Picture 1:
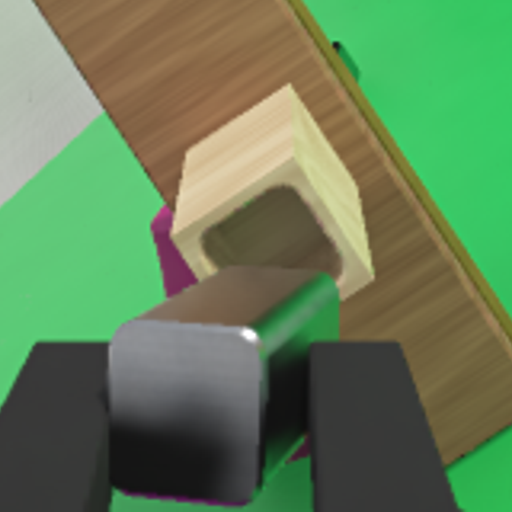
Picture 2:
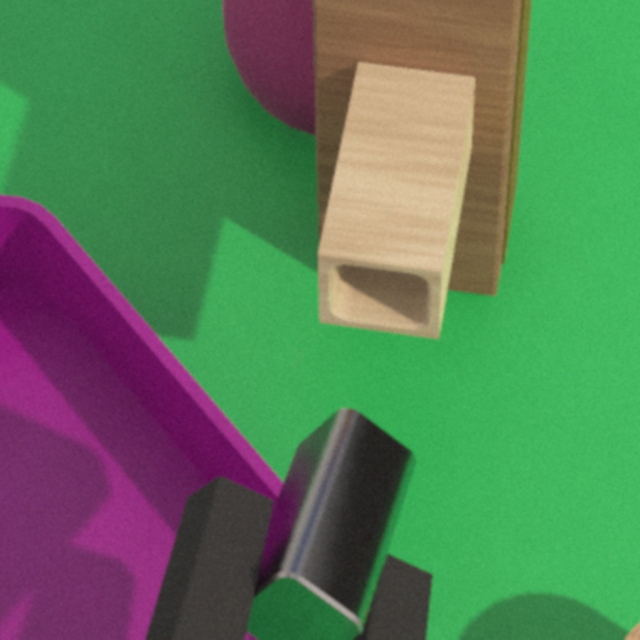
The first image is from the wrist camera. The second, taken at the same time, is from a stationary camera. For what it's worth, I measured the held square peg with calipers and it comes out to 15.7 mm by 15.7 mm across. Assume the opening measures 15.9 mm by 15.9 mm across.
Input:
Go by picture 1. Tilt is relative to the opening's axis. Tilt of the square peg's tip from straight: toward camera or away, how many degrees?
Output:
Away, 12.6°
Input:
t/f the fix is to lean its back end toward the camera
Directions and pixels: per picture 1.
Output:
false
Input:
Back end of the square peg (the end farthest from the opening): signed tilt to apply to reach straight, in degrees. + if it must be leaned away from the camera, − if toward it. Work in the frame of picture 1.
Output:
12.6°
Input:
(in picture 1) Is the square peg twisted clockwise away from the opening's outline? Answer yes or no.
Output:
Yes
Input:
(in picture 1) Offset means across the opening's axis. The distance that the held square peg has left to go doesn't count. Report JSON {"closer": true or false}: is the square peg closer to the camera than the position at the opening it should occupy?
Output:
{"closer": true}
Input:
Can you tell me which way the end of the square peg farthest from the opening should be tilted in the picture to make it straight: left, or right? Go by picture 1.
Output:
Right
